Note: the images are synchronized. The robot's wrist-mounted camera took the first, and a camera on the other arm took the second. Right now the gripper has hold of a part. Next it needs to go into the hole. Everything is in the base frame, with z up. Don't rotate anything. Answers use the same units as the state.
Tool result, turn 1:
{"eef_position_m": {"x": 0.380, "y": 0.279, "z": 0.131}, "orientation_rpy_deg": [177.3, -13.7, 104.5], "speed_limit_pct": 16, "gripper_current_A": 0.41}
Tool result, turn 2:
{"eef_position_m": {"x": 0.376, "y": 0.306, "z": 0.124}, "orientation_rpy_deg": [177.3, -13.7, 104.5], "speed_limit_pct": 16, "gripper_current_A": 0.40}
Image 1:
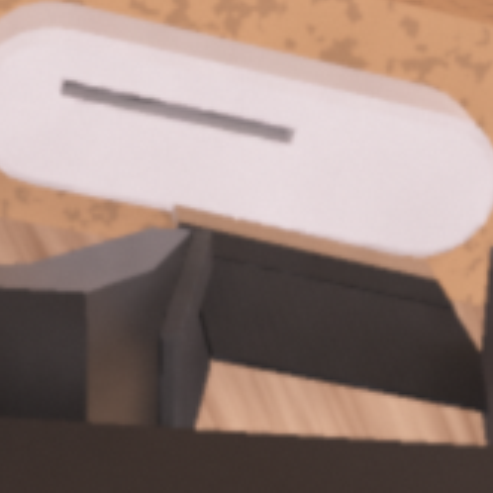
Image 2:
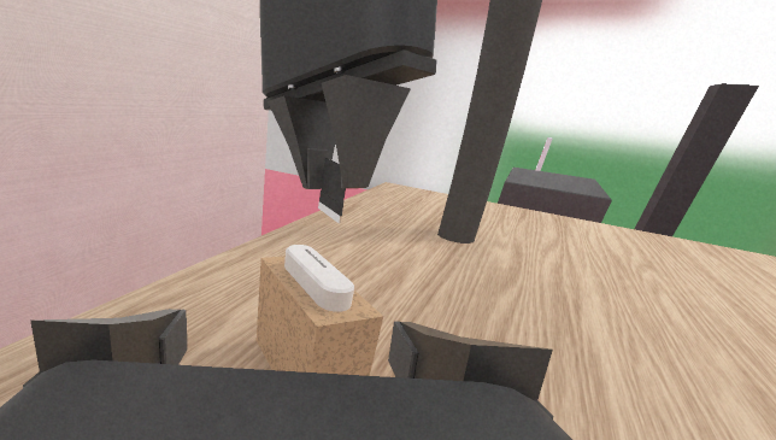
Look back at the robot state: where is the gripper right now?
{"x": 0.376, "y": 0.306, "z": 0.124}
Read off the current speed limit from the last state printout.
16%
